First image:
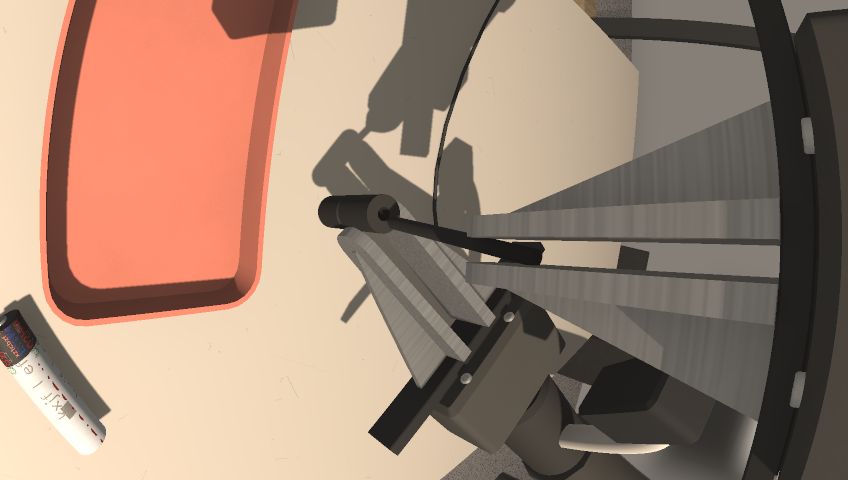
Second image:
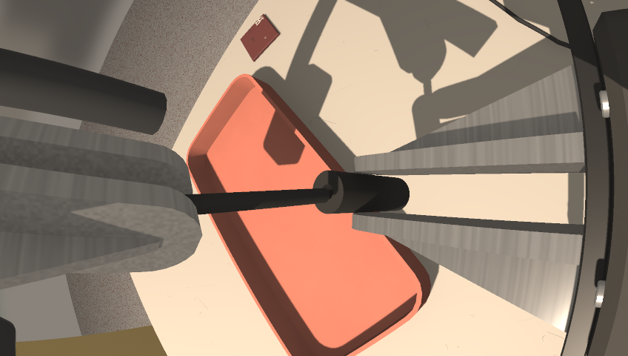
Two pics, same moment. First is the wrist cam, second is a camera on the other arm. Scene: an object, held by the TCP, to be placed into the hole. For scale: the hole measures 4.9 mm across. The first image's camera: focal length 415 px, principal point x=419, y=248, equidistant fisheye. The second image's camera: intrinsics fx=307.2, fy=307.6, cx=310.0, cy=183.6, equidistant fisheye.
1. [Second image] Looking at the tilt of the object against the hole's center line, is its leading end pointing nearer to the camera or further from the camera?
further
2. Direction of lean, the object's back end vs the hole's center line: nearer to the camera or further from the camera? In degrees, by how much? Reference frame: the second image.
nearer, 3.9°
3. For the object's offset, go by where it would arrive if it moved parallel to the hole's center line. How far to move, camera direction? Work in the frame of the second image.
3 mm away from the camera.
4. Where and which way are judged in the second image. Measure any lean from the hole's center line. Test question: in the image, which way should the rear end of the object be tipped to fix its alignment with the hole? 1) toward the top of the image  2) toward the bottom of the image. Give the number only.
1
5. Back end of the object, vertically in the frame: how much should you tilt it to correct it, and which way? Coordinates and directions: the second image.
3.6°, up
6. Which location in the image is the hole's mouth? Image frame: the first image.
x=383, y=213
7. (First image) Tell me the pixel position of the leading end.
x=393, y=222
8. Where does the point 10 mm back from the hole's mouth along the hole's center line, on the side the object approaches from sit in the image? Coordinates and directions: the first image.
x=401, y=214
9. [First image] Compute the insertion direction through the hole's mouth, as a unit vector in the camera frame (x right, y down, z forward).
[-0.62, -0.09, 0.78]
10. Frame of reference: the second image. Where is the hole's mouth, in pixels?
x=327, y=192
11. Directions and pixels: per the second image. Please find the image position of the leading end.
x=323, y=195
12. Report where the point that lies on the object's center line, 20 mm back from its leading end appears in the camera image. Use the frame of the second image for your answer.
x=270, y=199
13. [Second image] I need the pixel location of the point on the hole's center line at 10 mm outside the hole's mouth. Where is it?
x=302, y=191
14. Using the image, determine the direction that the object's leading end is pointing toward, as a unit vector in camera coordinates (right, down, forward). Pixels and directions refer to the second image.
[0.69, -0.02, 0.72]
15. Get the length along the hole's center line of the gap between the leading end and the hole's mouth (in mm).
4 mm
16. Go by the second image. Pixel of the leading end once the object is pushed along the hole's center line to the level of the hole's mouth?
x=333, y=195
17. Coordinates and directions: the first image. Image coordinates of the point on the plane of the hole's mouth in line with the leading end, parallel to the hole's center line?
x=386, y=222
